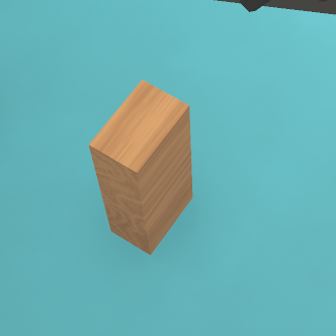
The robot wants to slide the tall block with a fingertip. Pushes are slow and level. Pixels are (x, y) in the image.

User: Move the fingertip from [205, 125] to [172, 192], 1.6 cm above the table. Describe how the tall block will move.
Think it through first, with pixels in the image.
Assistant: In the image, it goes mostly down.
The center of mass is at [146, 174]. Projected to the push's height, it's at [150, 203].
The push's line passes right of the center of mass.
Pushing down, right of the center of mass, turns it clockwise.
Answer: It slides, and turns clockwise by about 15° (seen from above).
